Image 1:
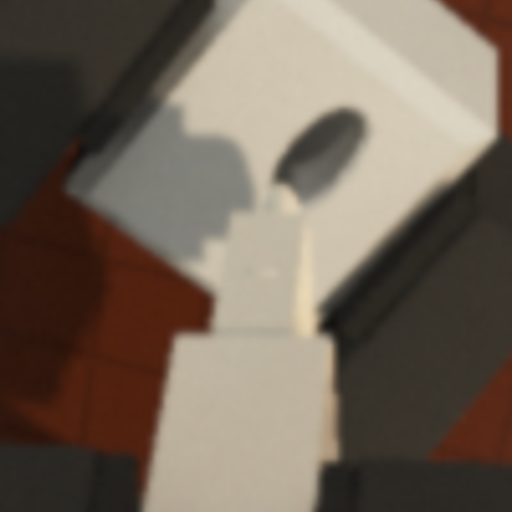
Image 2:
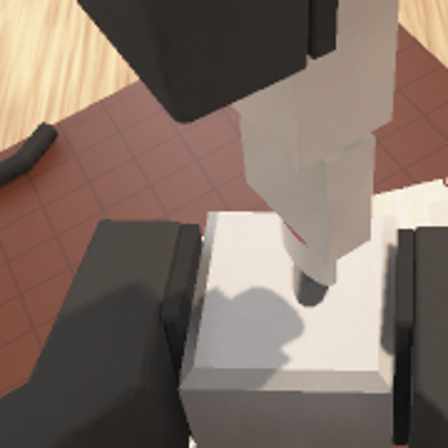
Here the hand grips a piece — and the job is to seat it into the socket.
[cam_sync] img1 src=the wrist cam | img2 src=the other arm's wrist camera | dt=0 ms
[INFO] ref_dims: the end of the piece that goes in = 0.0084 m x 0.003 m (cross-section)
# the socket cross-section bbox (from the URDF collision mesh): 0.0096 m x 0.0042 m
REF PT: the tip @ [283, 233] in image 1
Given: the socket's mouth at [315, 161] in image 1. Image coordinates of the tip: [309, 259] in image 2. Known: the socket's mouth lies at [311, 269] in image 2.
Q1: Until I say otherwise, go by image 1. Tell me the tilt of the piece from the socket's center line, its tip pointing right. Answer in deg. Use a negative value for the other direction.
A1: -1

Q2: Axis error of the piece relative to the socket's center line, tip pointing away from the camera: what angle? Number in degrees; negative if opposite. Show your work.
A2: If it were straight, the piece would be seen about 29° from end-on
It's seen about 33° from end-on
Its tail end leans 33 - 29 = 4° away from the camera, so its tip points toward the camera
Answer: -4

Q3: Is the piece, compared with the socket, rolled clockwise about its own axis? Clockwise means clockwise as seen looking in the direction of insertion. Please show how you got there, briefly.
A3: Across its tip, its midline runs from [263, 233] to [303, 233]
Matched to the socket, that would run from [267, 222] to [299, 244]
So it's rolled about 41° counterclockwise
Answer: no

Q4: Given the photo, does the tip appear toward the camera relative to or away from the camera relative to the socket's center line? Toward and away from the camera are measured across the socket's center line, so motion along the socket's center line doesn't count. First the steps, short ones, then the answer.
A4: Image 1: tip at [283, 233], socket at [315, 161]
Image 2: tip at [309, 259], socket at [311, 269]
Let g be the gap along the axis, d the offset away from image 1's camera, and s the offset to the right in image 1
s ≈ -1.4 mm
In image 1 it looks 5.2 mm out along the axis: 0.45 g + 0.89 d + 0.01 s = 5.2
In image 2 it looks 1.0 mm out along the axis: 0.64 g - 0.71 d + 0.29 s = 1.0
Solving: g = 5.6 mm, d = 3.0 mm
Answer: away
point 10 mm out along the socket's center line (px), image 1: [305, 230]
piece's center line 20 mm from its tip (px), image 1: [260, 405]
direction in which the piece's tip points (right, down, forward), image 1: [0.03, -0.68, 0.73]
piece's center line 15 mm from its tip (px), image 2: [305, 152]
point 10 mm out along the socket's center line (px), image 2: [305, 203]
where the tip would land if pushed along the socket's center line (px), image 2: [312, 293]
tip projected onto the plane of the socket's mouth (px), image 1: [289, 196]

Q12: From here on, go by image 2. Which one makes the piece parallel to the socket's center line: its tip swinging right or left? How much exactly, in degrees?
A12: 2° right
